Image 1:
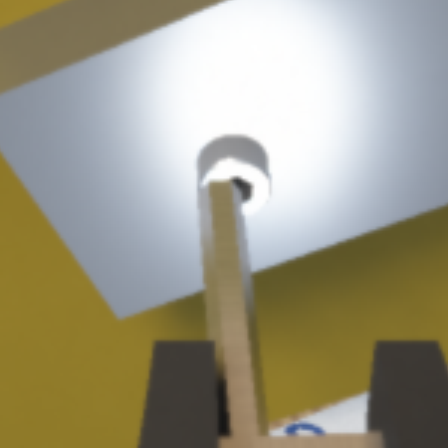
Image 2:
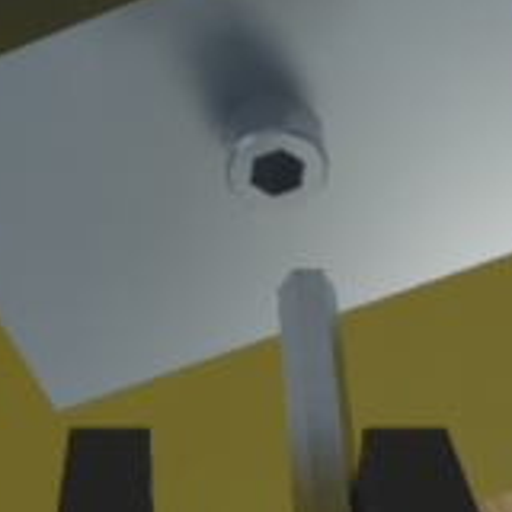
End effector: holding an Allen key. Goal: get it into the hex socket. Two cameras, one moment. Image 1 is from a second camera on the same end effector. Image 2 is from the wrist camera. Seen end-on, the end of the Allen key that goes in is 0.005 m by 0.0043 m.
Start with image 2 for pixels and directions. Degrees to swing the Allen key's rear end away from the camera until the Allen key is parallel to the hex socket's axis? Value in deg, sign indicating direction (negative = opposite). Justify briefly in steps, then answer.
If it were straight, the Allen key would be seen about 38° from end-on
It's seen about 34° from end-on
Its rear end leans 38 - 34 = 4° nearer to the camera, so its tip points further from the camera
Answer: +4
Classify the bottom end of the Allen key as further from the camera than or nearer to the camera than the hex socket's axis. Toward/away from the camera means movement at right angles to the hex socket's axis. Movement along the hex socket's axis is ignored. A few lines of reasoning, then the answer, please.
Image 2: tip at (306, 288), hex socket at (277, 173)
Image 1: tip at (219, 191), hex socket at (234, 191)
Let g be the gap along the axis, d the offset away from image 2's camera, and s the offset to the right in image 2
s ≈ 1.2 mm
In image 2 it looks 10.0 mm out along the axis: 0.57 g + 0.82 d - 0.01 s = 10.0
In image 1 it looks -0.1 mm out along the axis: 0.64 g - 0.77 d + 0.06 s = -0.1
Solving: g = 7.9 mm, d = 6.8 mm
Answer: further
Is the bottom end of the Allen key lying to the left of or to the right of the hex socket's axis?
right
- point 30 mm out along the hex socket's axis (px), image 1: (248, 382)
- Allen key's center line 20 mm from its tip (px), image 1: (232, 331)
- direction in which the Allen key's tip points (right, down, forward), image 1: [-0.05, -0.67, 0.74]
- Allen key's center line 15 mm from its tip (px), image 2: (316, 394)
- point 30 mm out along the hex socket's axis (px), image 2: (305, 404)
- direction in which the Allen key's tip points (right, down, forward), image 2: [0.05, -0.50, 0.87]
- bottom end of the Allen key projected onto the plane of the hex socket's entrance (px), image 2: (299, 233)
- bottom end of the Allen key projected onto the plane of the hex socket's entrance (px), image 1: (216, 148)
